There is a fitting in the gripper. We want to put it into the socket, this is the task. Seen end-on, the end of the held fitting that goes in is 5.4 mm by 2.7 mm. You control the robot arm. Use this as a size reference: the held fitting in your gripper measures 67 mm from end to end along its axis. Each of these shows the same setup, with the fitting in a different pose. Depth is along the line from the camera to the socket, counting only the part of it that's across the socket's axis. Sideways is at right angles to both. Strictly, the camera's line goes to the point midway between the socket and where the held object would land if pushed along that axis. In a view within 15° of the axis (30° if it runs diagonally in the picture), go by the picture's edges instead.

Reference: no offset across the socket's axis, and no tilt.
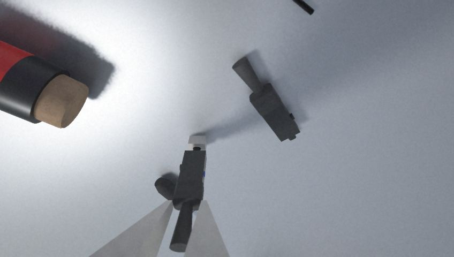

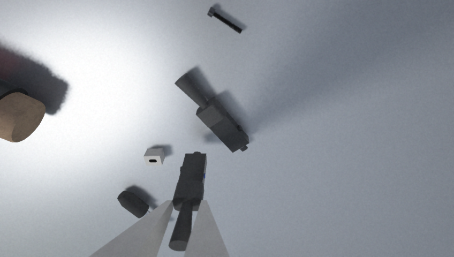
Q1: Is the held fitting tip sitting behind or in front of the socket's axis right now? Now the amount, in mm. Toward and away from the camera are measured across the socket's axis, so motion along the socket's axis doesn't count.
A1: in front, 18.8 mm
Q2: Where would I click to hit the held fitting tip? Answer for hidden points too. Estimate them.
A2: [197, 153]
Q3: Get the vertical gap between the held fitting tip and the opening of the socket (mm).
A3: 0.2 mm

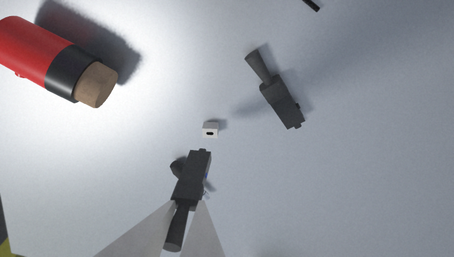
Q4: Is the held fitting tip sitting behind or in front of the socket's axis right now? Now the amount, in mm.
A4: in front, 0.6 mm
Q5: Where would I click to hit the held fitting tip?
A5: [202, 149]
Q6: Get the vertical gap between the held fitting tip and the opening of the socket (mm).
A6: 20.2 mm

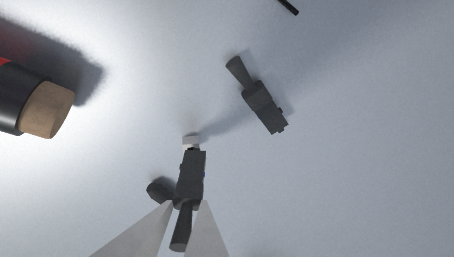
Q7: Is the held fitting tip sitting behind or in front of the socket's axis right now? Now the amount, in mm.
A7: in front, 0.9 mm
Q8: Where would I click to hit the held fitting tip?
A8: [196, 149]
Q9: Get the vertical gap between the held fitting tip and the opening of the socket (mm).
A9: 2.0 mm

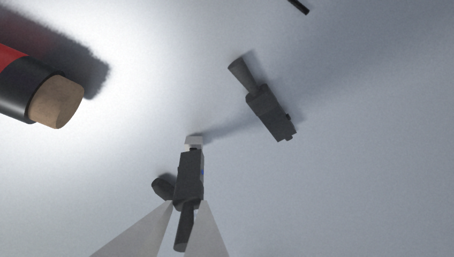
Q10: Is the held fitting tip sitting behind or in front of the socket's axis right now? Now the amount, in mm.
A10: 0.0 mm
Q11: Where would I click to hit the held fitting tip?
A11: [193, 149]
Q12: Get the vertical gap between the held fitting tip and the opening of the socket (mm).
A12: 0.3 mm

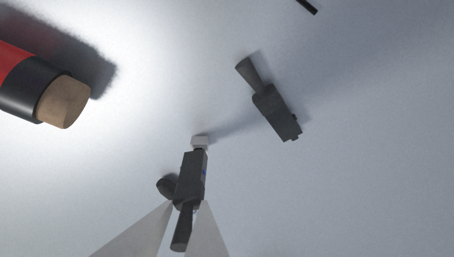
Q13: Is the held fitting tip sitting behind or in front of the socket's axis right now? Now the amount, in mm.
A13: behind, 0.3 mm
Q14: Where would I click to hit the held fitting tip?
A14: [197, 149]
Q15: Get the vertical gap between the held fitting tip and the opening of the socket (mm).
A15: 0.2 mm

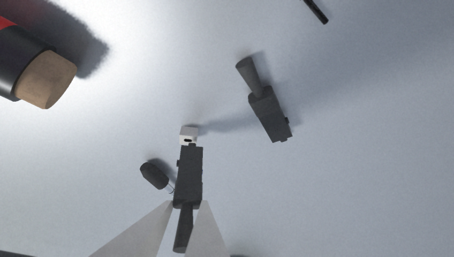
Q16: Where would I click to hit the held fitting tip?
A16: [192, 144]
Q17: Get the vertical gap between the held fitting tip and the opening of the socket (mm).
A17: 2.9 mm

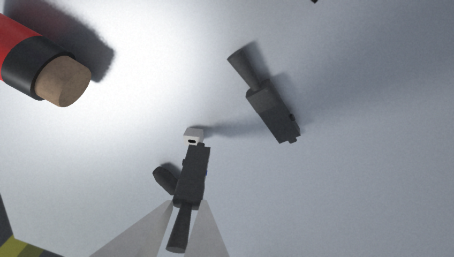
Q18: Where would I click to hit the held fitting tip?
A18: [201, 143]
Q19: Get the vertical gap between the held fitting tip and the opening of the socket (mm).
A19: 0.7 mm
